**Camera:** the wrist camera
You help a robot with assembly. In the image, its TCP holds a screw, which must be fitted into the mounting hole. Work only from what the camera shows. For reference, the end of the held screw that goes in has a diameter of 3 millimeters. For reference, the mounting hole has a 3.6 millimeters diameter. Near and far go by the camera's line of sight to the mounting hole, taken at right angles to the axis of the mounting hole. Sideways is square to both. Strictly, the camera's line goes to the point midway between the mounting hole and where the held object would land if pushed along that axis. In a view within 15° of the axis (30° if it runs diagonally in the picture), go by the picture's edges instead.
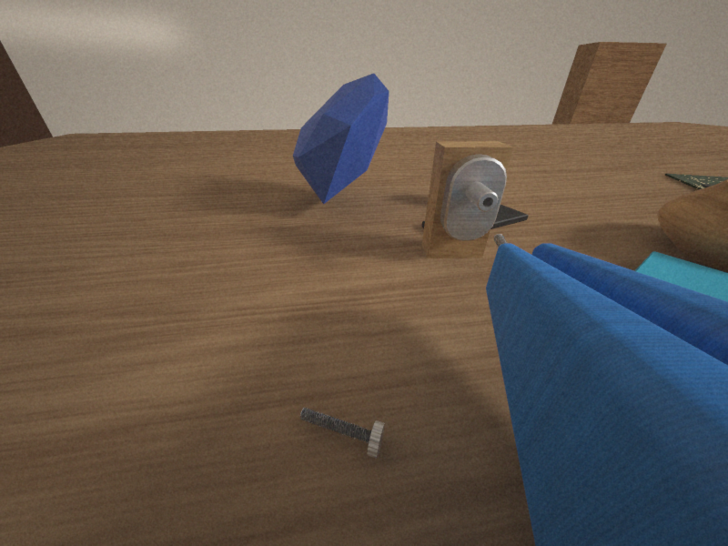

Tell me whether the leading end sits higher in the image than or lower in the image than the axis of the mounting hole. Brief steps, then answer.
Leading end at (497, 237), mounting hole at (488, 202)
Gap along the axis ≈ 14.2 mm
Pushed straight in, it lands at (481, 220)
Its miss has a component of 17.4 px down in the image
Scale that way ≈ 3.02 px/mm
Offset = 17.4 / 3.02 = 5.8 mm
Answer: Lower
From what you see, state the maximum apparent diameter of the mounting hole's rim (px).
11
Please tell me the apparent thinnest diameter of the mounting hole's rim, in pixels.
9
